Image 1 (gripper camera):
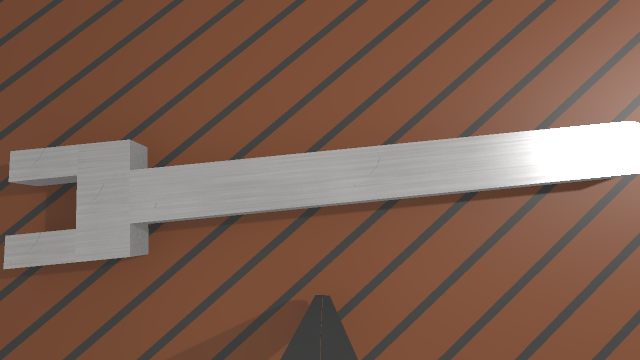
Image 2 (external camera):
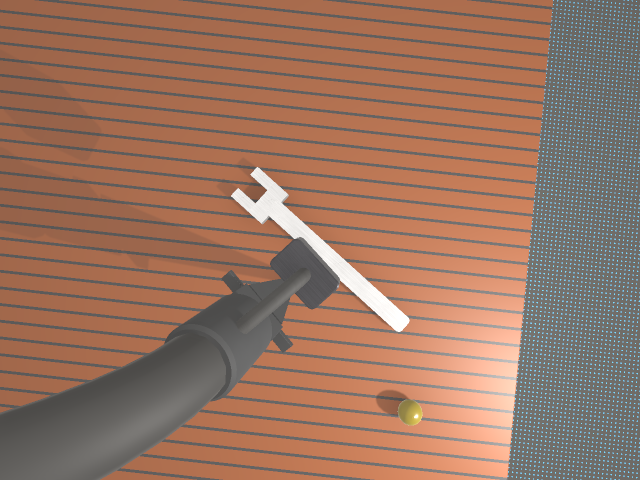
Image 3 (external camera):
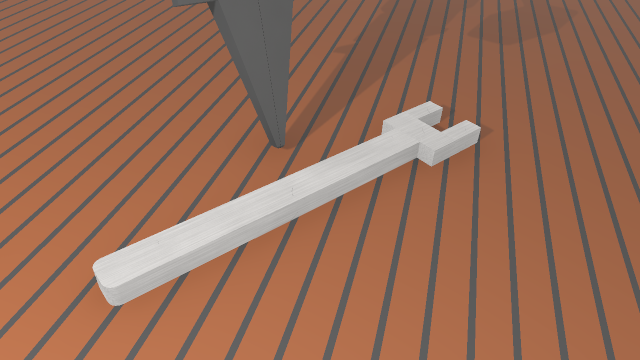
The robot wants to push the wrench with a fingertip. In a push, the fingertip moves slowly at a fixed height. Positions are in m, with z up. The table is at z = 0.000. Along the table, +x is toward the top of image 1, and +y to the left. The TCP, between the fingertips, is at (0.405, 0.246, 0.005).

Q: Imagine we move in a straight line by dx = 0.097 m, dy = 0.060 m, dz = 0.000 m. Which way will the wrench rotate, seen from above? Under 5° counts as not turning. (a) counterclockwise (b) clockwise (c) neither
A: b
